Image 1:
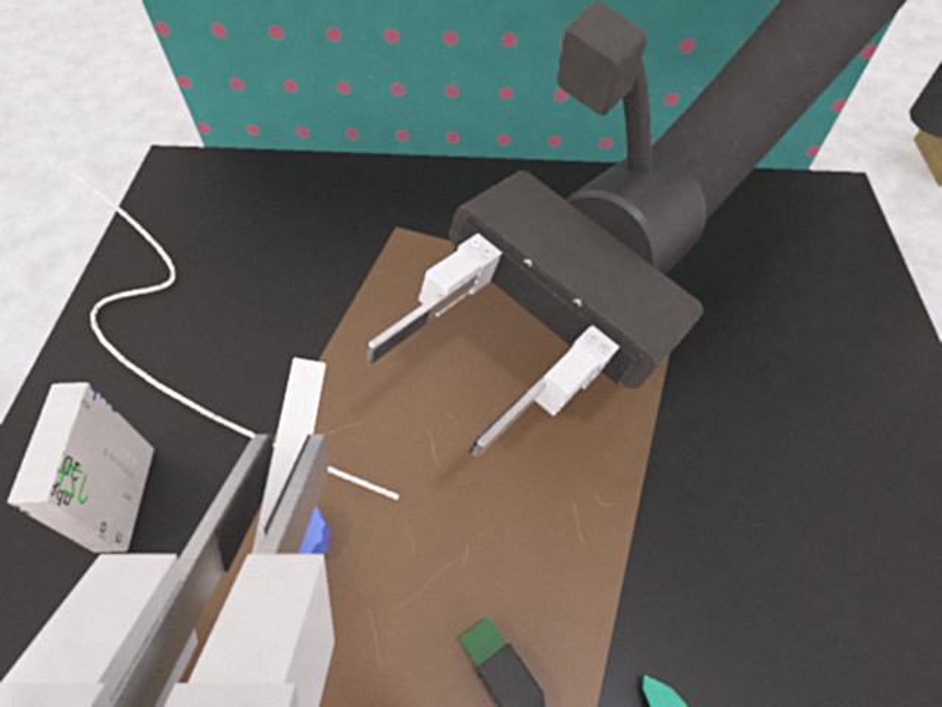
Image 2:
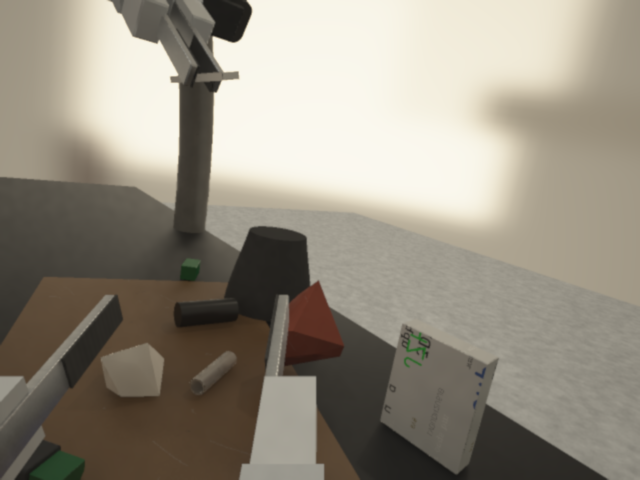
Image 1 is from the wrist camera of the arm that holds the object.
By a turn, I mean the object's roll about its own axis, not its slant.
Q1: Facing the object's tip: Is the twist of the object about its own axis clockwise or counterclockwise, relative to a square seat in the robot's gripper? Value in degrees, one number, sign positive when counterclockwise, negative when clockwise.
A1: 17
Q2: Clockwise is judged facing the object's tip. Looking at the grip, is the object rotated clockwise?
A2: No
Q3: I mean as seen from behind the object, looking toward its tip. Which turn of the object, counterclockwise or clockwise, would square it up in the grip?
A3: Counterclockwise
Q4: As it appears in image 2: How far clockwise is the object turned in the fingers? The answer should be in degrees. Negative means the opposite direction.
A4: -17
